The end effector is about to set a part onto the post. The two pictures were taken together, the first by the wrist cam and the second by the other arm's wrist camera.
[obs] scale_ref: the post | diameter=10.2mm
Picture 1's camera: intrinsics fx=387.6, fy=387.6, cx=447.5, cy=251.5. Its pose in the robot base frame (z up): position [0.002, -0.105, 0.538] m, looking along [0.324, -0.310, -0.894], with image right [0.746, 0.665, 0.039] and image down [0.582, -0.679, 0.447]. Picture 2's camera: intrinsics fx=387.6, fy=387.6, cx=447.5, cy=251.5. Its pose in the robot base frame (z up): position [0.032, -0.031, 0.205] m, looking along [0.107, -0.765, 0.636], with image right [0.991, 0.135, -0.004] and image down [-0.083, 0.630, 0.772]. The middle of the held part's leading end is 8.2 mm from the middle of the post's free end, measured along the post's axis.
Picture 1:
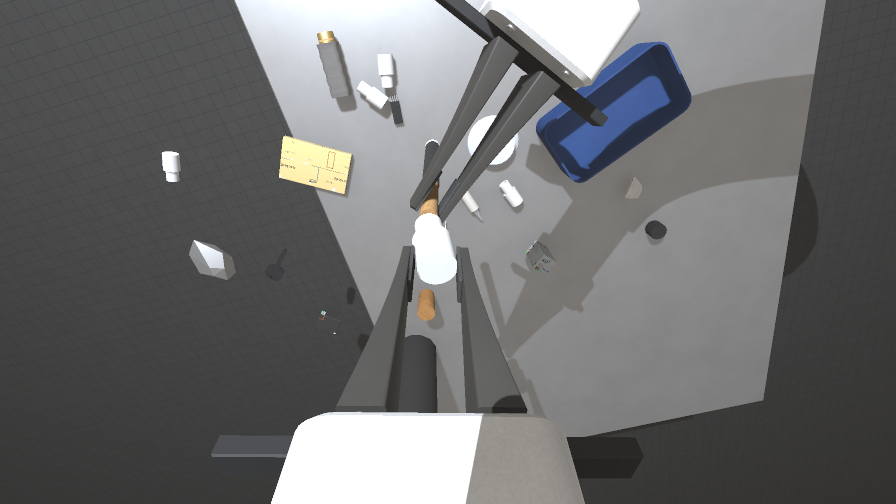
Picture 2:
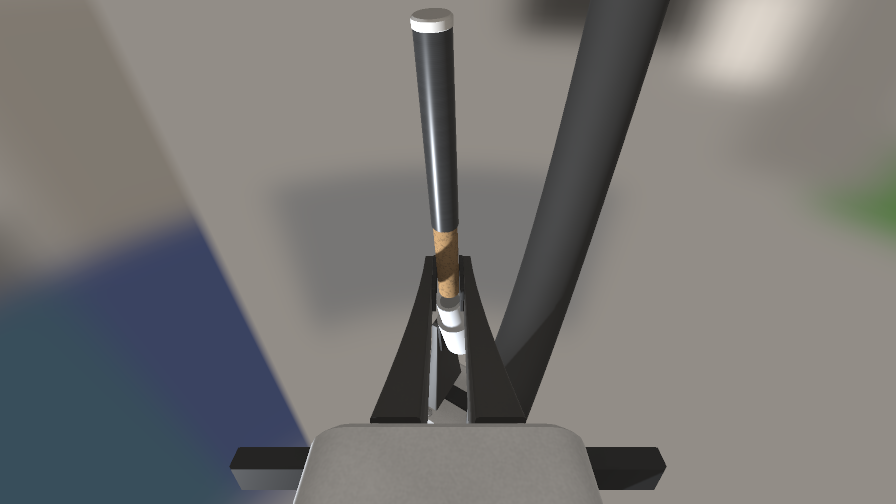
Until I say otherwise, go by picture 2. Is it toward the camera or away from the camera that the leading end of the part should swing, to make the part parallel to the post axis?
toward

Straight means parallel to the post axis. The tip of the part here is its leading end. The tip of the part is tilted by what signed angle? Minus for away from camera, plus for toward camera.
-2°

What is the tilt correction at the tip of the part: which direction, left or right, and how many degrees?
Right, 8°

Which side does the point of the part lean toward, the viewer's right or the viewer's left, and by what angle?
The viewer's left, 8°
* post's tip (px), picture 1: (428, 217)
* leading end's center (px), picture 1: (428, 225)
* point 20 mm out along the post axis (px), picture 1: (427, 236)
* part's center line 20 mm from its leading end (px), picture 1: (432, 247)
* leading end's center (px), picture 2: (449, 299)
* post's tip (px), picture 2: (449, 289)
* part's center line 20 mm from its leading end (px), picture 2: (456, 322)
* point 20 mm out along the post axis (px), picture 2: (450, 313)
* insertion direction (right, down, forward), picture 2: [-0.04, -0.69, -0.72]
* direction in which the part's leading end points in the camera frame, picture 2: [-0.19, -0.70, -0.68]
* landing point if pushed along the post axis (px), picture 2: (449, 289)
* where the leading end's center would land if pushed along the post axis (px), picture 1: (428, 217)

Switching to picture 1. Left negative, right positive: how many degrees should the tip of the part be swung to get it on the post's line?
8°

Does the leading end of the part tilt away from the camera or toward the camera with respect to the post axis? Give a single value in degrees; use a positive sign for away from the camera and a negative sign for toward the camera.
-3

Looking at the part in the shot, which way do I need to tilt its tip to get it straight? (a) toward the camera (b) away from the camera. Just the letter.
b
